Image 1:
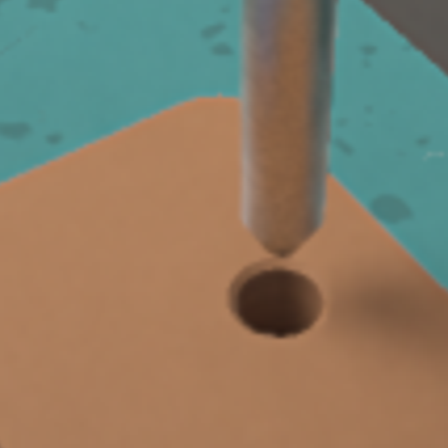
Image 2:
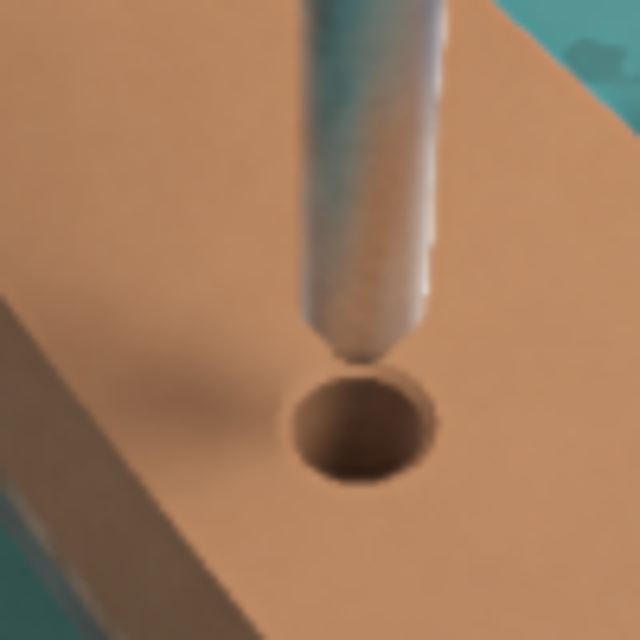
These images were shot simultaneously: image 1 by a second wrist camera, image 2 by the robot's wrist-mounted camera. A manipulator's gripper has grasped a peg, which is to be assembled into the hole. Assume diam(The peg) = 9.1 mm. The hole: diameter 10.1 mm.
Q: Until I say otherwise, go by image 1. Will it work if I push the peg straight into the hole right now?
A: Yes. It's lined up and straight, so guide it straight in.
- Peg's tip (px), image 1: [281, 243]
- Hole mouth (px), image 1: [279, 297]
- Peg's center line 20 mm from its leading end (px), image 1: [285, 115]
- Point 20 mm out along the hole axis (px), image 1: [283, 181]
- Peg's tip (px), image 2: [360, 344]
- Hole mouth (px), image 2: [357, 422]
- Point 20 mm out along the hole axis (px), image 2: [363, 255]
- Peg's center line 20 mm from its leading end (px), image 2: [366, 161]
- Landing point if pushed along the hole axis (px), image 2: [357, 422]
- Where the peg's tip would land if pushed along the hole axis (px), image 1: [280, 297]
